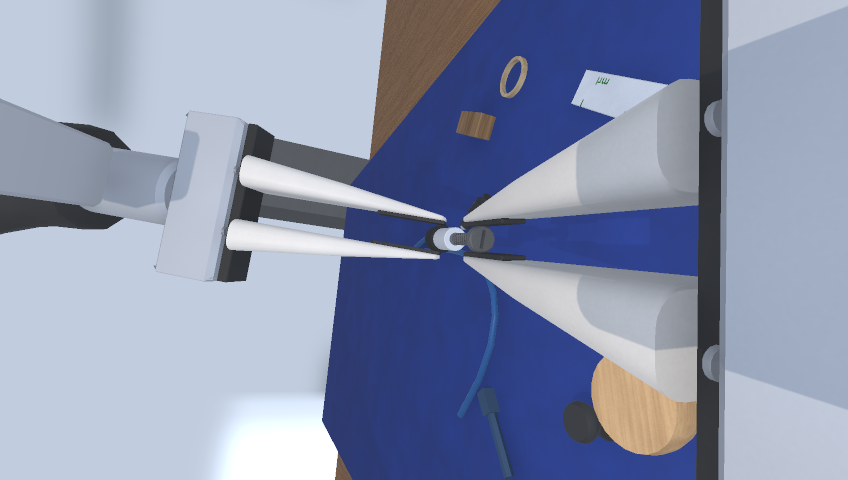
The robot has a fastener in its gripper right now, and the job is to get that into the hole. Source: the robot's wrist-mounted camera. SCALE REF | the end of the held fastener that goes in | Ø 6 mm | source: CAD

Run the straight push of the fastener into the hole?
Yes. It's lined up and straight, so guide it straight in.
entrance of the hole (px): (455, 239)
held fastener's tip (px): (457, 239)
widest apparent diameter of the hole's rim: 13 px
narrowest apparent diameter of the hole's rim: 12 px
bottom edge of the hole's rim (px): (455, 245)
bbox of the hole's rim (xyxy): [449, 232, 461, 245]
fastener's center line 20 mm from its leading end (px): (473, 239)
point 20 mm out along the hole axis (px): (470, 239)
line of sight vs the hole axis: 20°
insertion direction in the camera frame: [-0.26, 0.00, 0.97]
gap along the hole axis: 2.7 mm
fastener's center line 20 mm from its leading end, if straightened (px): (473, 239)
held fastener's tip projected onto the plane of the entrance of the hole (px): (455, 239)
